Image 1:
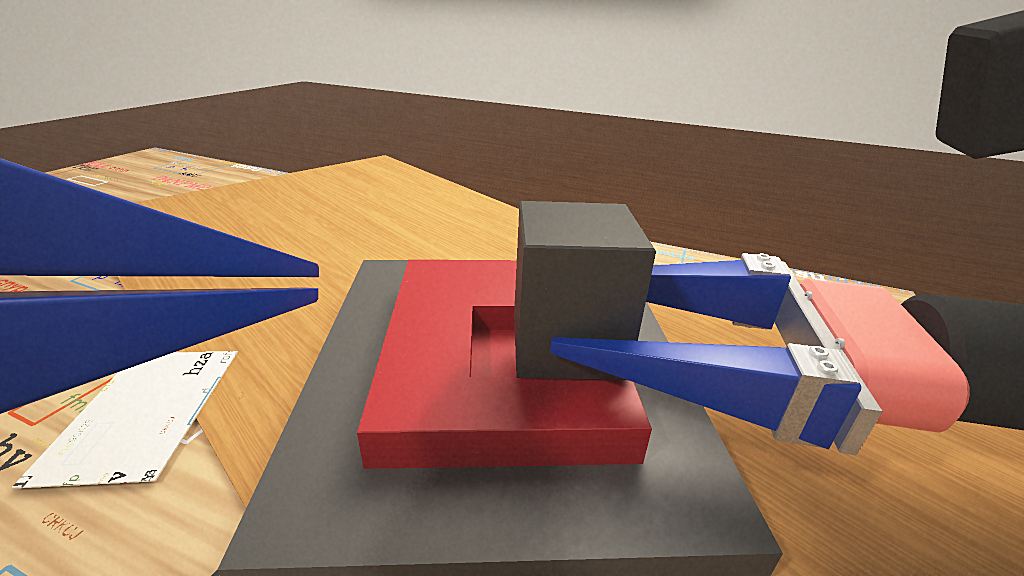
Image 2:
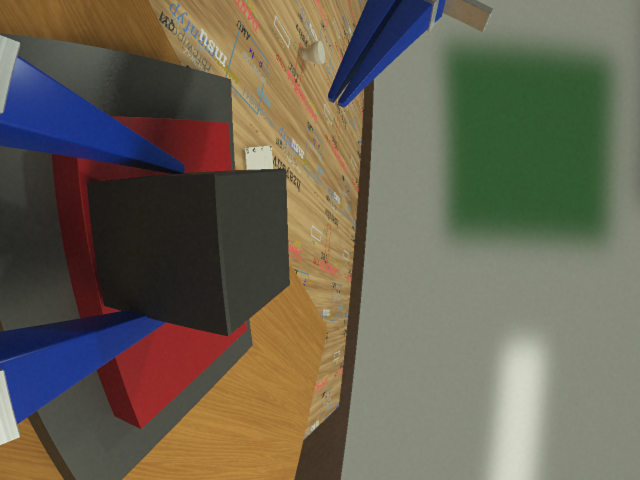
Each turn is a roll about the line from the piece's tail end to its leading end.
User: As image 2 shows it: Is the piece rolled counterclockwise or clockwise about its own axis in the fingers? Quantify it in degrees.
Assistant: Counterclockwise, 12°

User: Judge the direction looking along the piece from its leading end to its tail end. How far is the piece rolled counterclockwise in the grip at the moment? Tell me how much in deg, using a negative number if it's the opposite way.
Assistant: -12

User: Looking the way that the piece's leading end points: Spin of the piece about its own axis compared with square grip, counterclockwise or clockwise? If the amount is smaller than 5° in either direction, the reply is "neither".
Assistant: Counterclockwise
